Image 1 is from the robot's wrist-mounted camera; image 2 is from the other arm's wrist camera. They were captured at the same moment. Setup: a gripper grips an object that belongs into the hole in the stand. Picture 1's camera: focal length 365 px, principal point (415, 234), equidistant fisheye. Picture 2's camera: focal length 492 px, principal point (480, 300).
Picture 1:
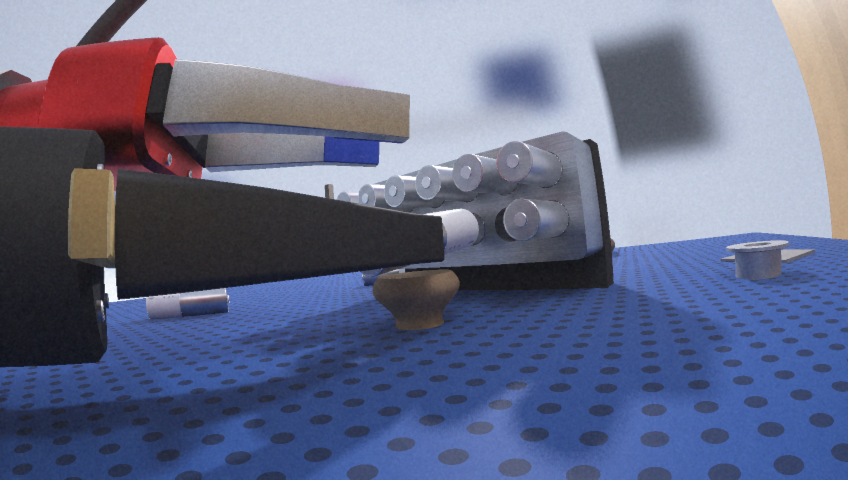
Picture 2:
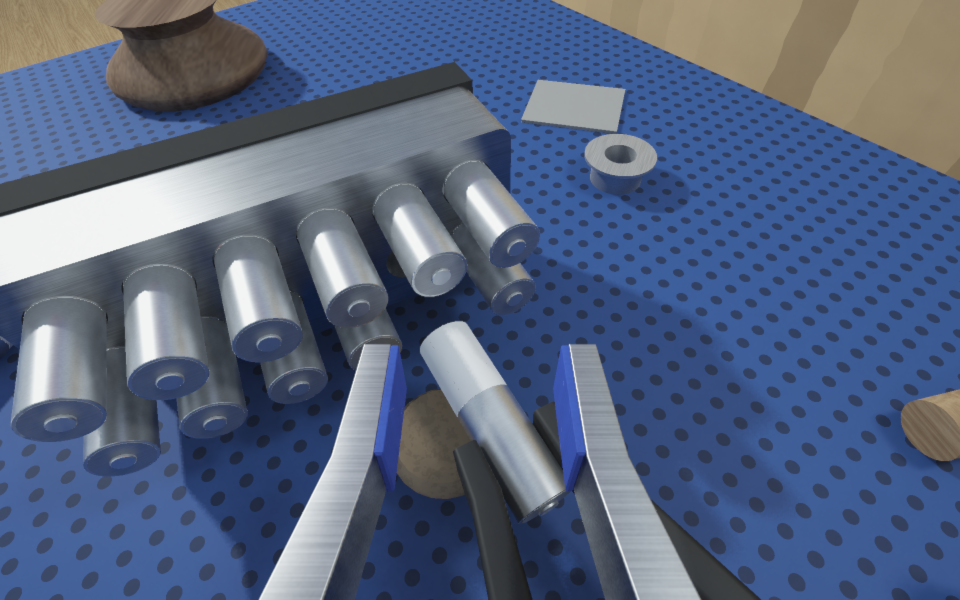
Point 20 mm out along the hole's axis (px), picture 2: (427, 289)
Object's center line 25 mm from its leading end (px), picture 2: (476, 391)
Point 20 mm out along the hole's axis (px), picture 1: (492, 225)
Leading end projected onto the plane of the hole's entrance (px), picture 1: (504, 225)
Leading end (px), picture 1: (462, 228)

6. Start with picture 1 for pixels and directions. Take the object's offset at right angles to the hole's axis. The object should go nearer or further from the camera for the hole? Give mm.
Nearer, 3.8 mm.

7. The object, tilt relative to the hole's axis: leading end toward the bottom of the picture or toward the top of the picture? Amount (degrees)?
5° up

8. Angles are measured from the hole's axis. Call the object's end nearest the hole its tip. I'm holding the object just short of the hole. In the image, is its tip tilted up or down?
Up
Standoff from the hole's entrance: 45.4 mm
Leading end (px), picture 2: (443, 338)
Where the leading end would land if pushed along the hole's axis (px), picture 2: (402, 262)
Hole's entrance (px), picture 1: (509, 224)
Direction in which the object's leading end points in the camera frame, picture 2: [-0.50, -0.72, 0.47]

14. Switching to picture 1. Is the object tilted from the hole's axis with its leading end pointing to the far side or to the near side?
Far side

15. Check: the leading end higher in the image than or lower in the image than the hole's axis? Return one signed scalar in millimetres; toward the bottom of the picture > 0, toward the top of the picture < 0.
+0.8
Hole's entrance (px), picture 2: (410, 258)
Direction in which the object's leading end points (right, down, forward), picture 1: [0.63, -0.14, 0.76]
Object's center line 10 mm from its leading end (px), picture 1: (451, 230)
